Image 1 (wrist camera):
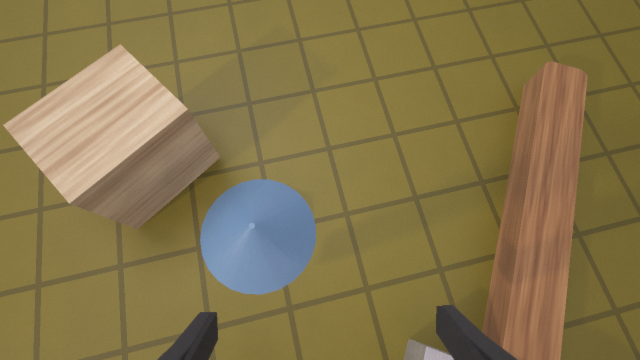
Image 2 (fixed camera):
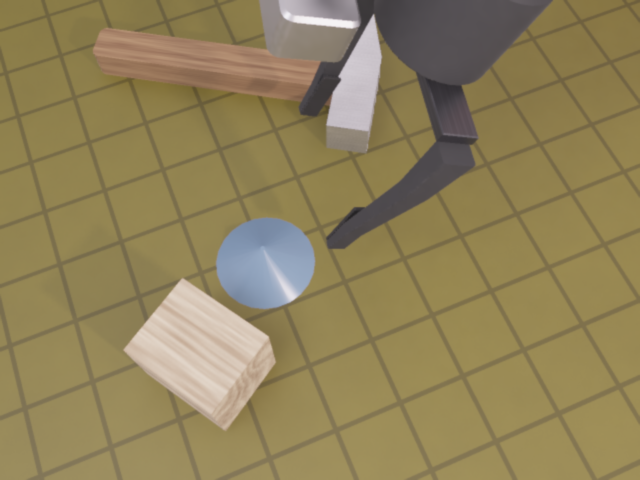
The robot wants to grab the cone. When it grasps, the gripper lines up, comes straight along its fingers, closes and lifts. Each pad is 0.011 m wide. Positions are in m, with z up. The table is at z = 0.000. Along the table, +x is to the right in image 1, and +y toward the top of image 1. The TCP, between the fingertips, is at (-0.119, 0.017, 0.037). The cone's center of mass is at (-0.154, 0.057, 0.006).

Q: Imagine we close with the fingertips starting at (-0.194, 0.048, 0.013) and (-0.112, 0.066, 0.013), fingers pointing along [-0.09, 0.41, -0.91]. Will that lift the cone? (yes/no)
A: no
